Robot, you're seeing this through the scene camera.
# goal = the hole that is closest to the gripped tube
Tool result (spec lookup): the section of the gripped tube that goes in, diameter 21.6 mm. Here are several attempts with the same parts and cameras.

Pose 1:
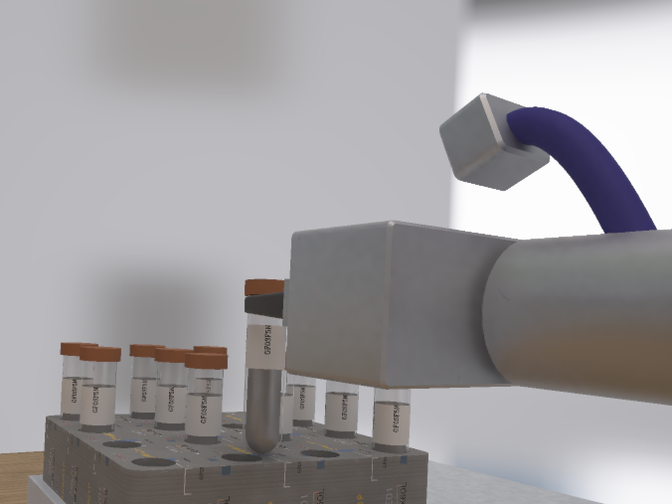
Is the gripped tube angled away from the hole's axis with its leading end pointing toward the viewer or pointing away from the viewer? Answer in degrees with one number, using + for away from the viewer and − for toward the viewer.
-2

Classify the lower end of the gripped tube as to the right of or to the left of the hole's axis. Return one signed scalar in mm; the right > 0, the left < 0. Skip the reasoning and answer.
10.5

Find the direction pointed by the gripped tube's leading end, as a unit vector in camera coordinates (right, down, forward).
[-0.04, 1.00, -0.06]

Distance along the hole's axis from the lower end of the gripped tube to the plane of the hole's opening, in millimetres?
1.4 mm

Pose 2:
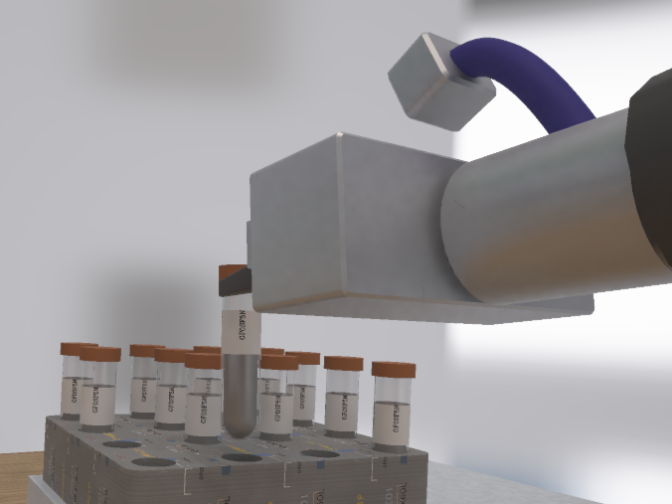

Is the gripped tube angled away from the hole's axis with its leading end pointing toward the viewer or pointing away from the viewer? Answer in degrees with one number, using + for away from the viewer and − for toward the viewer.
0

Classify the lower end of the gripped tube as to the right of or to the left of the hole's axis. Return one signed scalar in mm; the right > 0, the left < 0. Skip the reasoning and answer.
-1.6

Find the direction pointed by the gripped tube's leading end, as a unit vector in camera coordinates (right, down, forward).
[-0.02, 1.00, -0.02]

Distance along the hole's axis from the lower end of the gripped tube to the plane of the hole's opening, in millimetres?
8.9 mm
